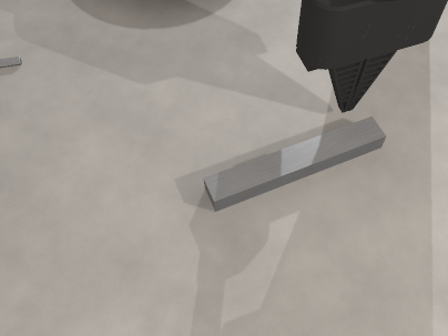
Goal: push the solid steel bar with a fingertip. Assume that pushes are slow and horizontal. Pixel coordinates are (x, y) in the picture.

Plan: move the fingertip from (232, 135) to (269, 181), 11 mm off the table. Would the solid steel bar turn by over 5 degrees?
Yes.

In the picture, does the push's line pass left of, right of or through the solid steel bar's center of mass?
Left of it

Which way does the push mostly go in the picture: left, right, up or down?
down
